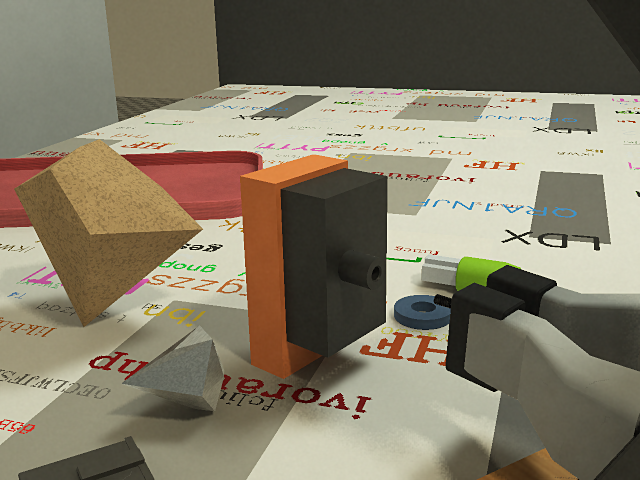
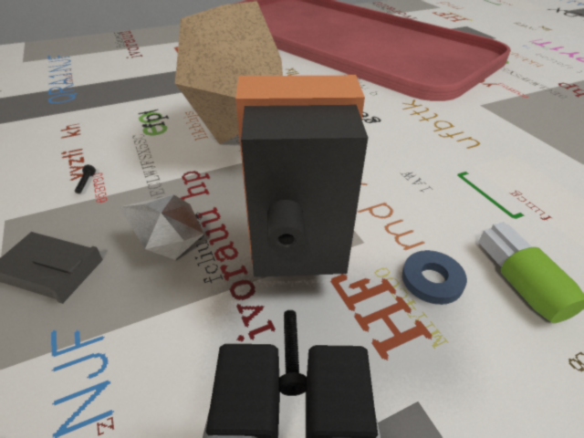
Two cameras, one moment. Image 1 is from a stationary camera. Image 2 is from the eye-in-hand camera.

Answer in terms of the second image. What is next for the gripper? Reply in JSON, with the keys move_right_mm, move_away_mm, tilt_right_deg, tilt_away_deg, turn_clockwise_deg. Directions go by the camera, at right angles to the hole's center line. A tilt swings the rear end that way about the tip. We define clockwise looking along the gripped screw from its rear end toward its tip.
{"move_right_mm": 0.0, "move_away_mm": -2.4, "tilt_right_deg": 0, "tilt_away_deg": 0, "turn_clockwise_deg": 0}
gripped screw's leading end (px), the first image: (436, 298)
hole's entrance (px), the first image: (376, 273)
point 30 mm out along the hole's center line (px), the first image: (465, 299)
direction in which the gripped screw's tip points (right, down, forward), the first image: [-0.76, -0.21, 0.62]
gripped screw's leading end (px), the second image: (289, 313)
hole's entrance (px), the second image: (286, 240)
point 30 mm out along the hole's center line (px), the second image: (291, 344)
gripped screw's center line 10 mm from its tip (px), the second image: (291, 353)
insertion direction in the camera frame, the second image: [-0.06, -0.67, 0.74]
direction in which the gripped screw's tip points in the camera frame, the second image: [-0.05, -0.67, 0.74]
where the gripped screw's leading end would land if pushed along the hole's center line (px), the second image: (286, 246)
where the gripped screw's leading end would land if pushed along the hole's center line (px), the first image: (376, 281)
